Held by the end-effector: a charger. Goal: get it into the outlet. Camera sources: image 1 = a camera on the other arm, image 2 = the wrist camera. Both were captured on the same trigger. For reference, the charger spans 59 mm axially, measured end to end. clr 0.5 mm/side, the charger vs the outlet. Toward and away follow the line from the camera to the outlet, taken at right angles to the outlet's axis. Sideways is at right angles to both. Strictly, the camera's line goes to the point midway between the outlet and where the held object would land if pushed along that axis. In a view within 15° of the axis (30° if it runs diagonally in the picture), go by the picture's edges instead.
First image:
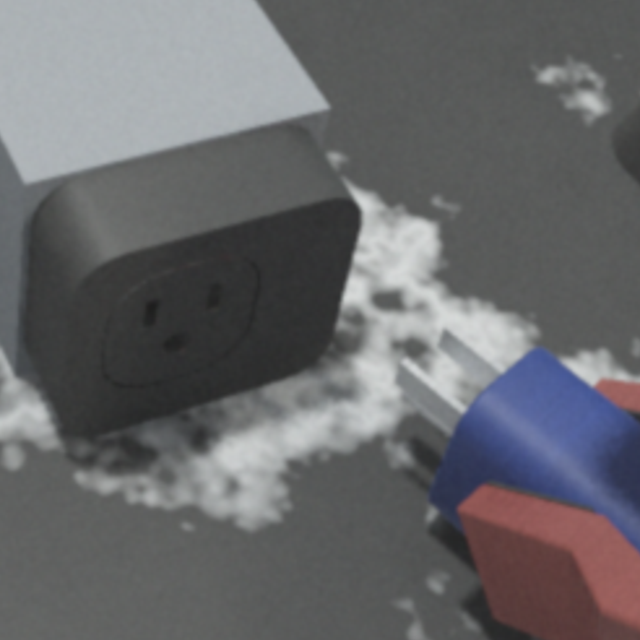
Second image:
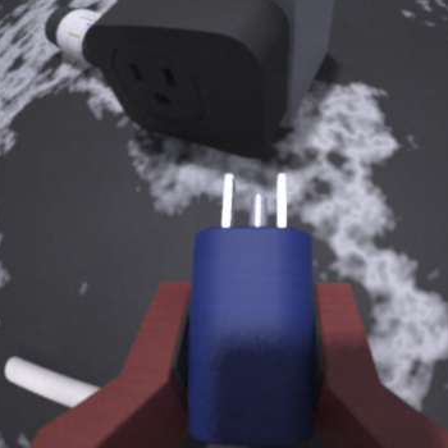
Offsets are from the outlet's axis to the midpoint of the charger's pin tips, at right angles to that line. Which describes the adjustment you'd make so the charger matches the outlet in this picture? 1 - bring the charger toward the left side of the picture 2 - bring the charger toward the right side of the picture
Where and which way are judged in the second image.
1

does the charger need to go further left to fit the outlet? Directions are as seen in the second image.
yes

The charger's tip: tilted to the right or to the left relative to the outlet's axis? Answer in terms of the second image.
left

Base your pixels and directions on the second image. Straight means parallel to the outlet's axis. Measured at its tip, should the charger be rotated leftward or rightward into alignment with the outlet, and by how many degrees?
Rightward, 19°
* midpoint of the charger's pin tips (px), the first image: (414, 368)
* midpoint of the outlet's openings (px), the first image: (181, 323)
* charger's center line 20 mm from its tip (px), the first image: (498, 436)
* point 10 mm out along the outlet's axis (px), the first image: (203, 364)
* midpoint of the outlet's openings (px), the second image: (157, 87)
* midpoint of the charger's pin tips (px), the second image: (257, 187)
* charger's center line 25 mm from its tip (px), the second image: (255, 282)
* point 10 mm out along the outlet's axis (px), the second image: (139, 111)
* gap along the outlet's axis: 19 mm
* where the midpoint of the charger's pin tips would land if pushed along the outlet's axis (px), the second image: (282, 134)
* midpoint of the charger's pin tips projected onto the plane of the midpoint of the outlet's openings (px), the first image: (367, 295)
